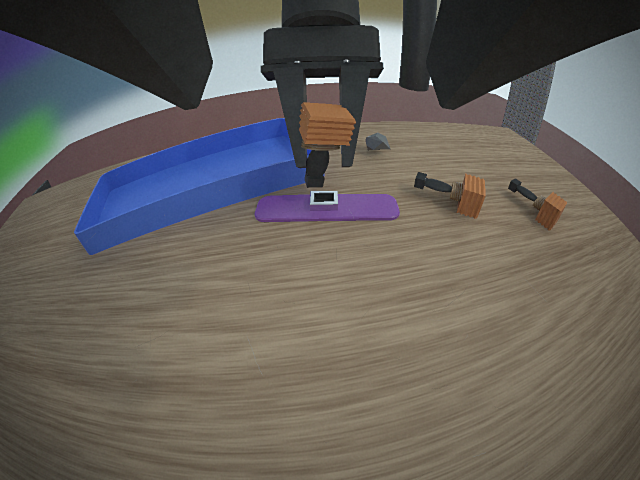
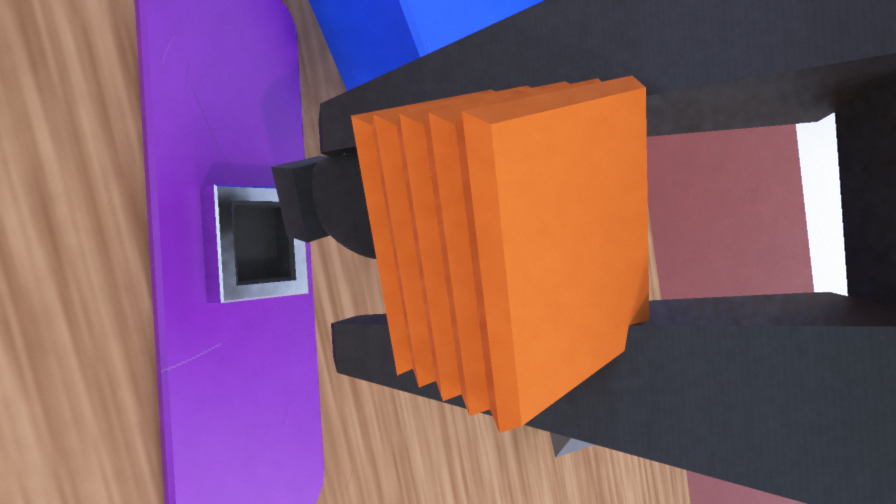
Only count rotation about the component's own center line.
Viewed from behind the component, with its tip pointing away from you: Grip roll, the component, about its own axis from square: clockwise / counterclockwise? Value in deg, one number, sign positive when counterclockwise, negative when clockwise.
15

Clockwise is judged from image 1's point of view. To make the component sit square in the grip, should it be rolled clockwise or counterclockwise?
clockwise

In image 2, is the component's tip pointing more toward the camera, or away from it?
away

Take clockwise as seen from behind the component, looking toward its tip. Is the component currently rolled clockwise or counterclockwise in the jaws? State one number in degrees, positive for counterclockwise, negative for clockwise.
15
